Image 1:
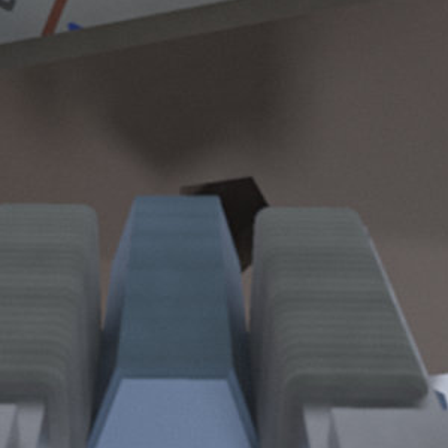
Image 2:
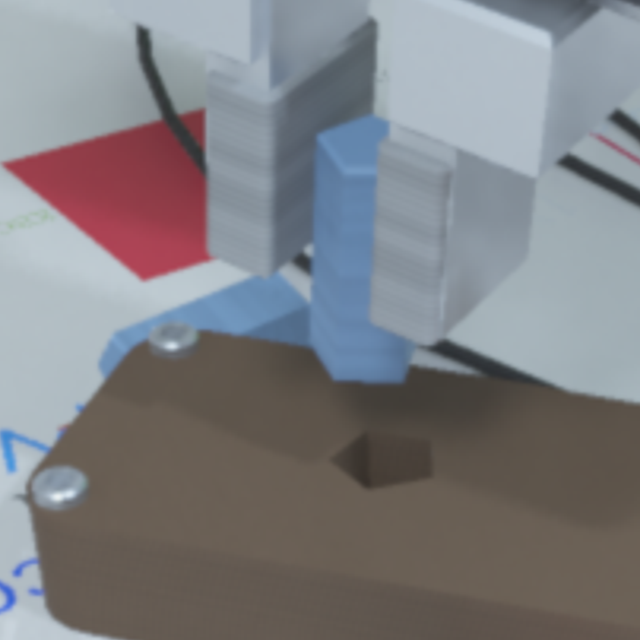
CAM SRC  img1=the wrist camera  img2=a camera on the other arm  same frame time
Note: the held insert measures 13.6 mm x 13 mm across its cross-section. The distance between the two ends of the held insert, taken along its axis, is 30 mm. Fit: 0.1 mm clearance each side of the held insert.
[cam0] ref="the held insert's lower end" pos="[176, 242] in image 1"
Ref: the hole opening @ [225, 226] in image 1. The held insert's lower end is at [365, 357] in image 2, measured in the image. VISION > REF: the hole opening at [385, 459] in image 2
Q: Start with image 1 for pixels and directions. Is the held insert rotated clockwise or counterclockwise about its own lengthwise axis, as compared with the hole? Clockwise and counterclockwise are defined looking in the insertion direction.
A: clockwise

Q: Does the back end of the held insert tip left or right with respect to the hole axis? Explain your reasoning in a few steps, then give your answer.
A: Tip at [176, 242]
20 mm back along its center line: [174, 355]
If it were straight, that would be at [149, 348]
The difference has a component of 26.5 px right
At about 11.7 px/mm, that's 26.5 / 11.7 = 2.3 mm
Its back end leans asin(2.3 / 20) = 7° that way, so its tip points left
Answer: right

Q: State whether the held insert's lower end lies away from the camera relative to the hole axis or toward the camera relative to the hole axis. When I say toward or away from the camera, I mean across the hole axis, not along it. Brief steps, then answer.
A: Image 1: tip at [176, 242], hole at [225, 226]
Image 2: tip at [365, 357], hole at [385, 459]
Let g be the gap along the axis, d the offset away from image 1's camera, and s the offset to the right in image 1
s ≈ -5.1 mm
In image 1 it looks 2.4 mm out along the axis: 0.44 g + 0.9 d + 0.05 s = 2.4
In image 2 it looks 12.7 mm out along the axis: 0.84 g - 0.42 d - 0.35 s = 12.7
Solving: g = 11.6 mm, d = -2.7 mm
Answer: toward

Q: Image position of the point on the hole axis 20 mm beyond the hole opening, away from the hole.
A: [212, 314]

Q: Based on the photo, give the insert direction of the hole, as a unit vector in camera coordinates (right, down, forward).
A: [0.11, -0.43, 0.89]

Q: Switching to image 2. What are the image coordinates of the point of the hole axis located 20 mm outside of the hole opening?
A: [380, 319]

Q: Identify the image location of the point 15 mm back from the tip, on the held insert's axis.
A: [370, 254]

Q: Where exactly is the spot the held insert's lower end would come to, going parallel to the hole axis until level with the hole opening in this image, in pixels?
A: [368, 436]

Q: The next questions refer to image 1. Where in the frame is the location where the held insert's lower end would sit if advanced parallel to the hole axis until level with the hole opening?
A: [187, 198]

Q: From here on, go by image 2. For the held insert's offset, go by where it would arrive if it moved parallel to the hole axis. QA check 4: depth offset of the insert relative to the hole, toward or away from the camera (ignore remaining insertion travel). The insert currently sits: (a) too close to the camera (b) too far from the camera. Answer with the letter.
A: b

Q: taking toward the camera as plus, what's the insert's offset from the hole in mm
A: -5.4 mm
